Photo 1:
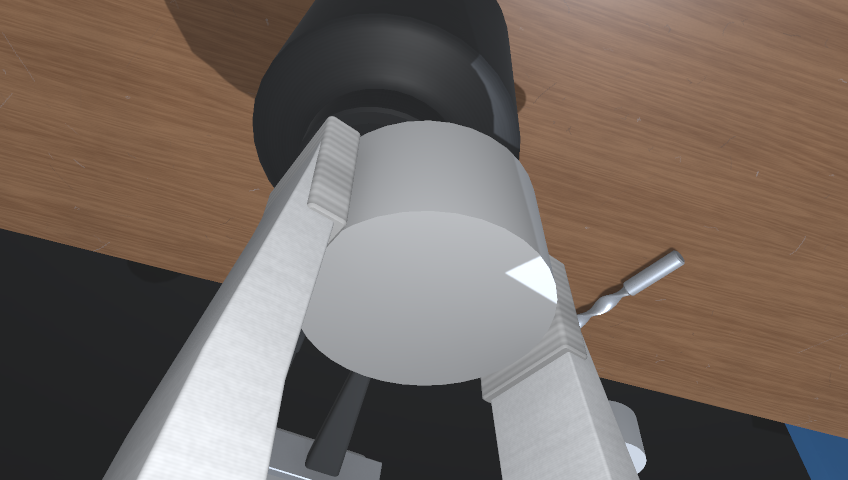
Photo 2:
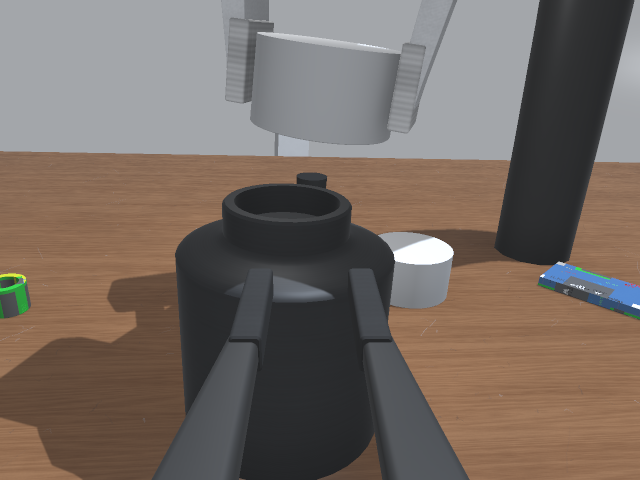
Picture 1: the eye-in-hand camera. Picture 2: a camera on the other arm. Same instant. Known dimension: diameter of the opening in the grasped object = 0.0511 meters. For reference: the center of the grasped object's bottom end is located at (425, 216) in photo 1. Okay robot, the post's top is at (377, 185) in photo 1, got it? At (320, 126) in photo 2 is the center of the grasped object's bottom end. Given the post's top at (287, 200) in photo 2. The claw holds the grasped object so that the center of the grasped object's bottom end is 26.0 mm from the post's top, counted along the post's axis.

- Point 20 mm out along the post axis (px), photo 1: (367, 227)
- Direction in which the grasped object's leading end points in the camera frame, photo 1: [0.00, -0.68, 0.73]
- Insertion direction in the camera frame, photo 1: [0.07, -0.64, 0.77]
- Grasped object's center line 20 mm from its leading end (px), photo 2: (327, 73)
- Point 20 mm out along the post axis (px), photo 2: (288, 148)
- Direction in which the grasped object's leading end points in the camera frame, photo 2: [-0.13, 0.90, 0.41]
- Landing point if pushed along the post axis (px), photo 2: (316, 190)
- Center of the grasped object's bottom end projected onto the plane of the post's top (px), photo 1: (431, 161)

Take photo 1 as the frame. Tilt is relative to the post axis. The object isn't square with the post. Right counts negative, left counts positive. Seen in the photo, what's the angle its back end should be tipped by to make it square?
4°

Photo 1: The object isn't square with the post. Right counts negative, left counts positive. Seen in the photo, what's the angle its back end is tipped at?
-4°

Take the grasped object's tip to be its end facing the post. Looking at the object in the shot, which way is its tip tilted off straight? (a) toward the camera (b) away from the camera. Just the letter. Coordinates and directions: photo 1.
a

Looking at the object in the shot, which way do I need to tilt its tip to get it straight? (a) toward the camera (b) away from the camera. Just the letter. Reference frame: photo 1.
b

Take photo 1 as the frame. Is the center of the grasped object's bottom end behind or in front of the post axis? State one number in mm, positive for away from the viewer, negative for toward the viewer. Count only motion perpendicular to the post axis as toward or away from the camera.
-11.7

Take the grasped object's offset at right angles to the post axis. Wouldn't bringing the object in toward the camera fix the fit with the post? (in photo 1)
No

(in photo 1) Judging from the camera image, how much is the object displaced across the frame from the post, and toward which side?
14.2 mm toward the right

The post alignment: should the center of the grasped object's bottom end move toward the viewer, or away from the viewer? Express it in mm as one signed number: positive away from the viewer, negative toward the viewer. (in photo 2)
-14.4

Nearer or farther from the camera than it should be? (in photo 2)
farther

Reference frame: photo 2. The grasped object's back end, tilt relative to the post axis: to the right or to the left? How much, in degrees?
5° right
